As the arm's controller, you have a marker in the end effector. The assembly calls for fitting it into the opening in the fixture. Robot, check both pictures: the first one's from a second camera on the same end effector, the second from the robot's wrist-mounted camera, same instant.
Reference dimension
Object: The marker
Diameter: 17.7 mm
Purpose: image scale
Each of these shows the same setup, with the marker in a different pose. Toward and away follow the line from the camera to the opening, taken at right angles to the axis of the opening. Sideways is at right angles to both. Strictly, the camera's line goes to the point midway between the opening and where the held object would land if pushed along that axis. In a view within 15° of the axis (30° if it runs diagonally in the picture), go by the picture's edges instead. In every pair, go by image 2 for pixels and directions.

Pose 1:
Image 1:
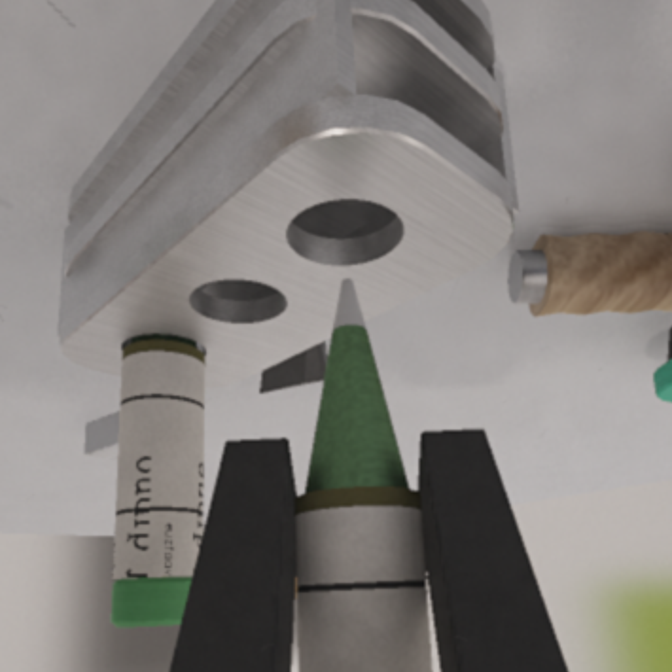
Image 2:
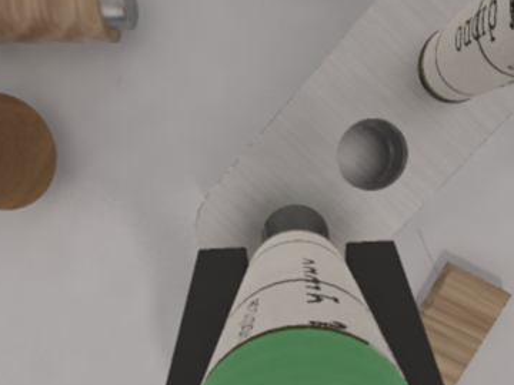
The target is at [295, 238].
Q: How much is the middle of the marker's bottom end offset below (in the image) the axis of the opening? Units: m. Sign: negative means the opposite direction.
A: 0.0000
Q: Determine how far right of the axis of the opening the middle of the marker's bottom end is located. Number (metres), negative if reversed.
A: 0.0000

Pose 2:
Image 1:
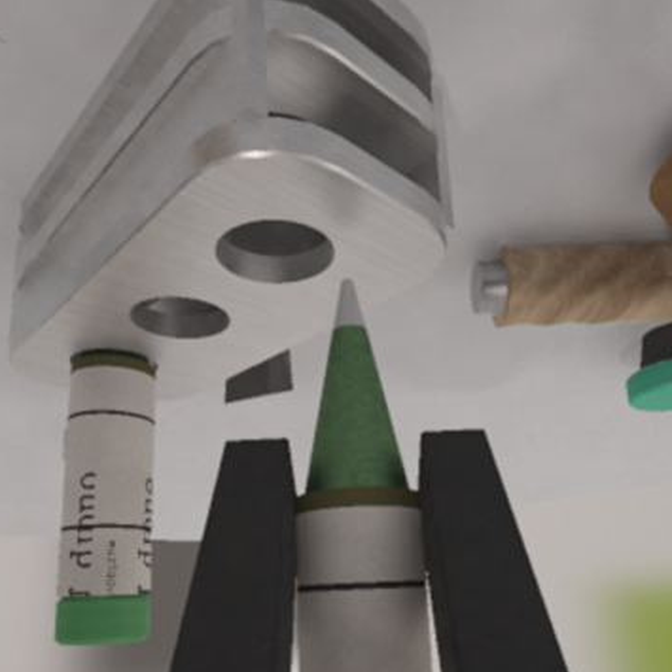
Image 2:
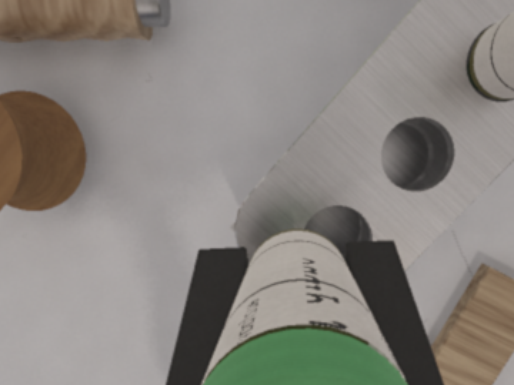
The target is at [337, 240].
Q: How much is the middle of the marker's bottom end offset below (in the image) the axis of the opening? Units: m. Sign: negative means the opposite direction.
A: 0.0000
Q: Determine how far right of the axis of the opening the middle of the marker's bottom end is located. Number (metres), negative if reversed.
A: -0.0109

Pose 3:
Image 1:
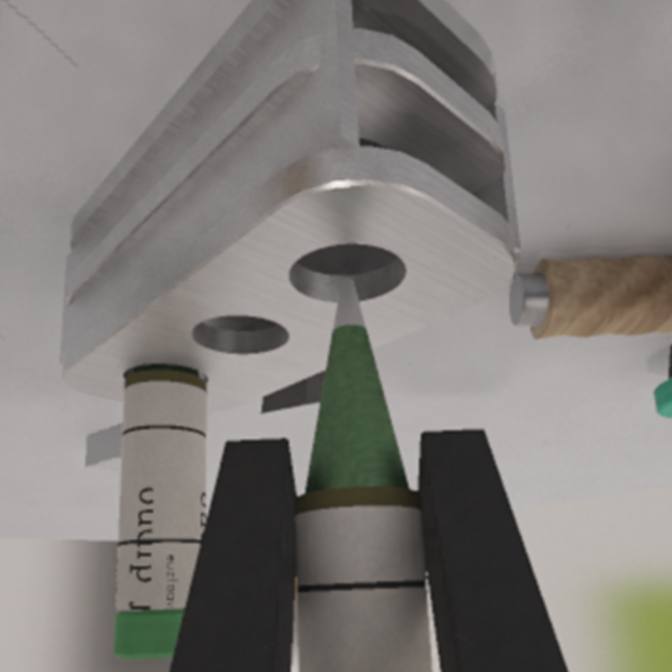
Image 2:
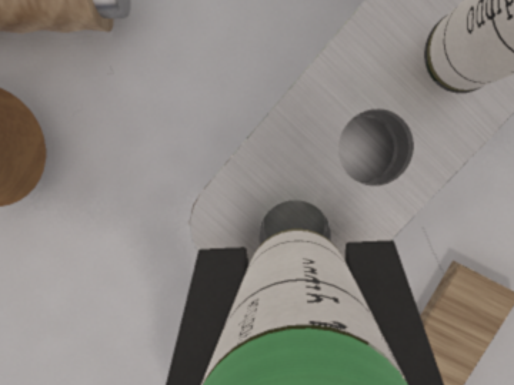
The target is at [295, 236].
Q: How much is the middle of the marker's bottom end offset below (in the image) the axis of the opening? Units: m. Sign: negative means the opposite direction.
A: 0.0017
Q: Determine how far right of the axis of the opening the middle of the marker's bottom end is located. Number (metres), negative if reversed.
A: 0.0002

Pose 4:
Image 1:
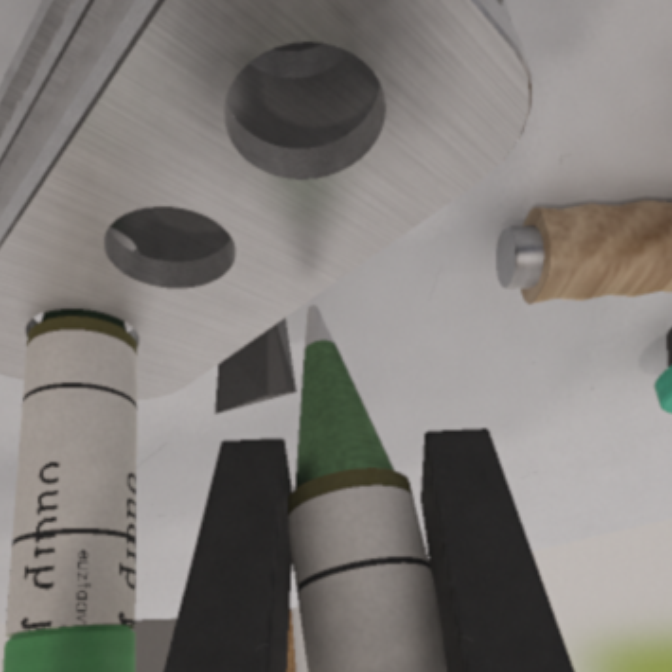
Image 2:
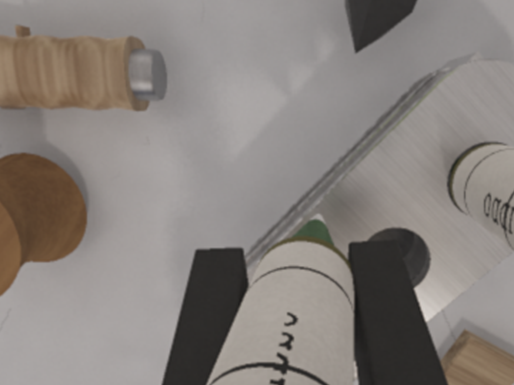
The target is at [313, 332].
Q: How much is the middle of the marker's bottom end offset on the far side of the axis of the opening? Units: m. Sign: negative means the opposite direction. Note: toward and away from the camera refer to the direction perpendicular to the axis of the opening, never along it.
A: -0.0336
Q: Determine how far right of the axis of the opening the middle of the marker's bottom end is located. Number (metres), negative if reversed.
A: 0.0000

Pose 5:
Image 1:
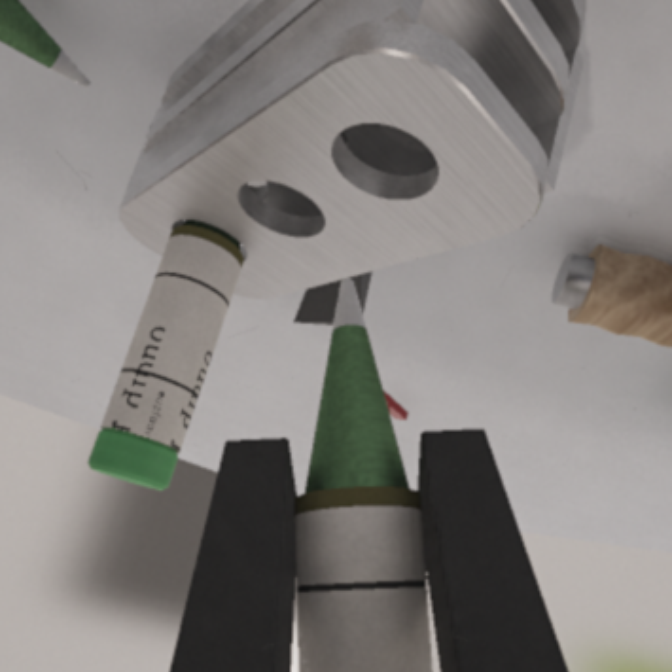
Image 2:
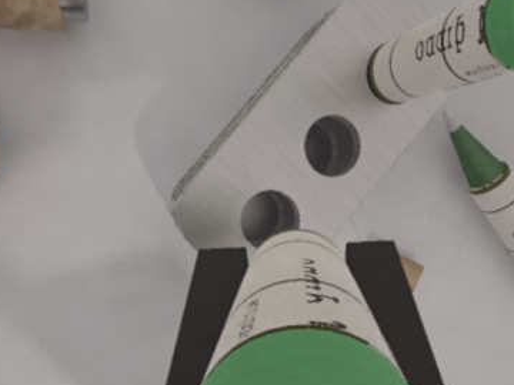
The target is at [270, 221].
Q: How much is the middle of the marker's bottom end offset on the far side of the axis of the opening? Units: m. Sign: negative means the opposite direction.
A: 0.0015
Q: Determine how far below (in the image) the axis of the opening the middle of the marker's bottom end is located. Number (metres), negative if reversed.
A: 0.0032

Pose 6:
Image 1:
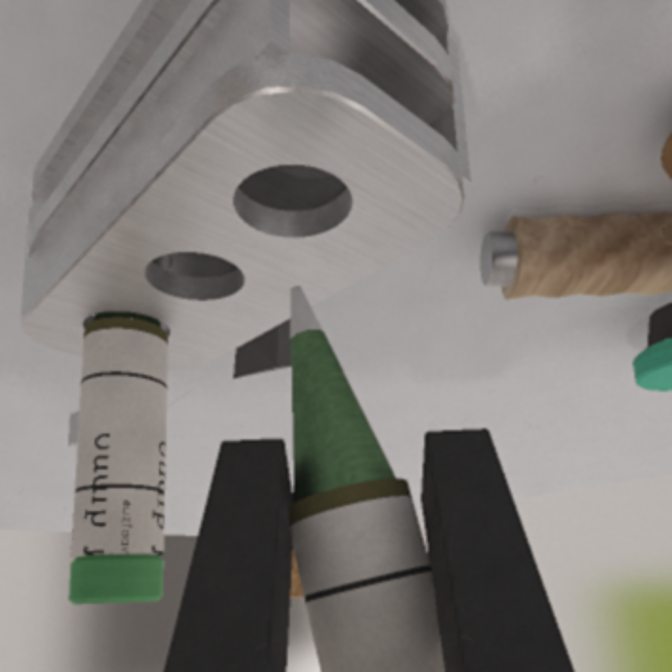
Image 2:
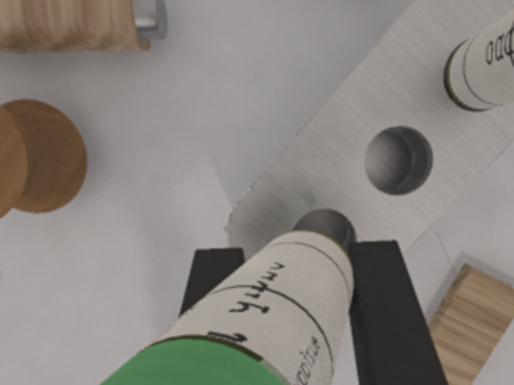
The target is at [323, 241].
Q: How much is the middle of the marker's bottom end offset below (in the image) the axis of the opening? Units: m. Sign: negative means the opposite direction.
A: -0.0024
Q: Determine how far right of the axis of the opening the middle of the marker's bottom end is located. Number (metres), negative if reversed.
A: 0.0000
